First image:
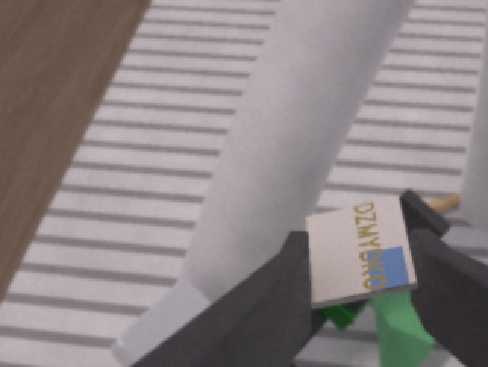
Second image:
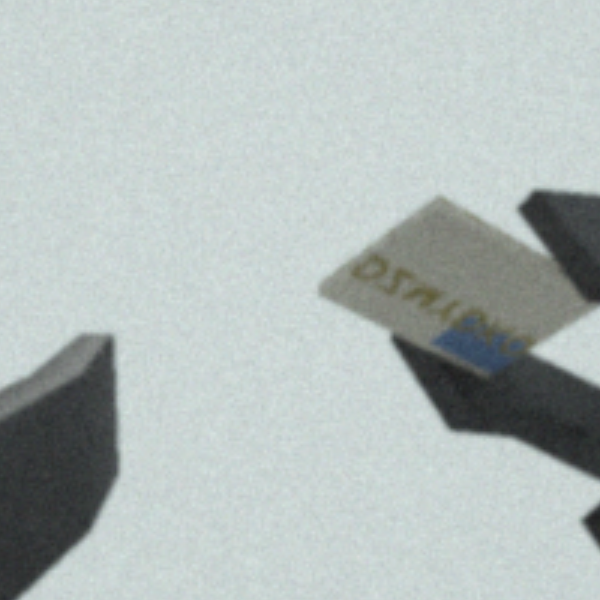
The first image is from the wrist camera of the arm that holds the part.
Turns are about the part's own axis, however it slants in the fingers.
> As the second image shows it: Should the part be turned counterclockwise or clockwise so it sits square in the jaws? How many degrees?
14° counterclockwise
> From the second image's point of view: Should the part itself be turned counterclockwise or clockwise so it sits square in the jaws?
counterclockwise
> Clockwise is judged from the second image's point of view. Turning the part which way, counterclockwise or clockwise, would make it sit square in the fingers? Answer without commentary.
counterclockwise
